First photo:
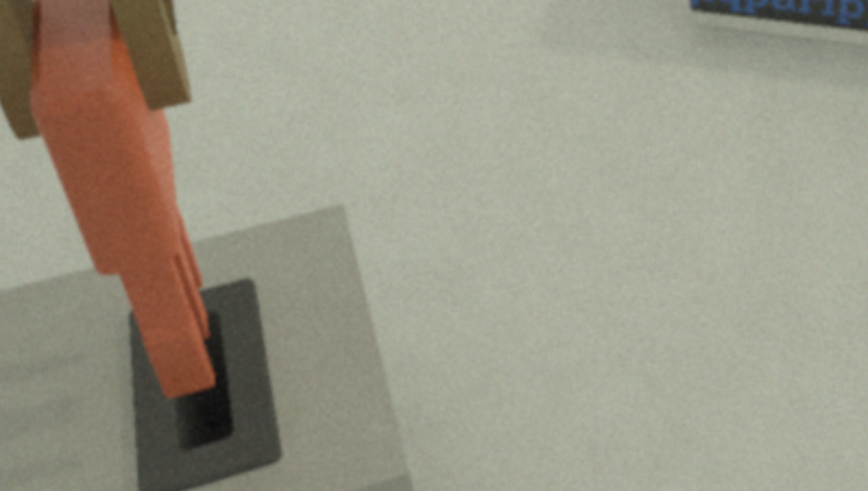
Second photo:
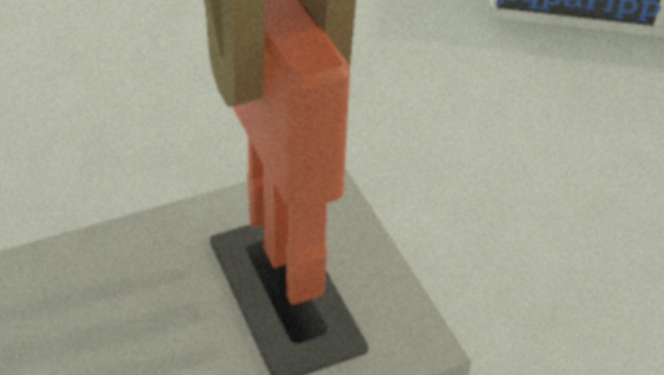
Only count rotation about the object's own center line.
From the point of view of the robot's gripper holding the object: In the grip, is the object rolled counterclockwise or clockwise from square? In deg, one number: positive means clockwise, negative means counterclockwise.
0
